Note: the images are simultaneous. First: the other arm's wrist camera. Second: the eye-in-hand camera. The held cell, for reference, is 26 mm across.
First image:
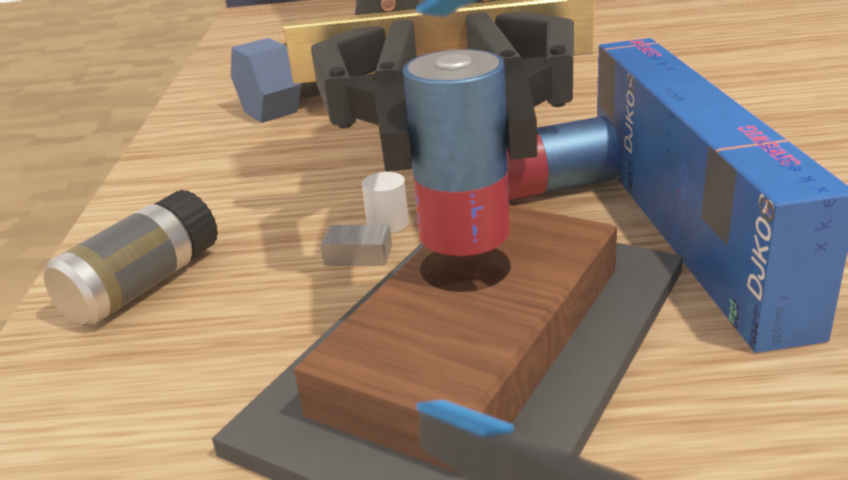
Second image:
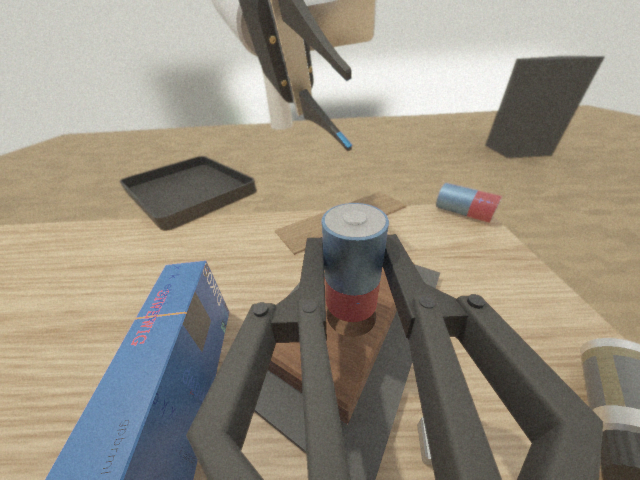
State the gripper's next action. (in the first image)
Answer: It's lined up and straight, so push it straight in.
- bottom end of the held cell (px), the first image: (464, 233)
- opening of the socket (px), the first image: (465, 266)
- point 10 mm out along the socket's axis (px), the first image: (463, 237)
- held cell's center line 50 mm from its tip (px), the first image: (453, 64)
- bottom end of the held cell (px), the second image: (351, 300)
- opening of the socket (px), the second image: (351, 314)
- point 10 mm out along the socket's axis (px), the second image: (351, 302)
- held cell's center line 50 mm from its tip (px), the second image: (354, 218)
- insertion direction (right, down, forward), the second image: [0.05, 0.79, 0.61]
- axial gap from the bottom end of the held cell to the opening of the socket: 11.4 mm
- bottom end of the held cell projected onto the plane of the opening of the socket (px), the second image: (350, 313)
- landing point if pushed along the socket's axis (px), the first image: (466, 266)

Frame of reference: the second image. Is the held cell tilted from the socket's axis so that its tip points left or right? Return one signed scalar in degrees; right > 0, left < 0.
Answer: 0.0
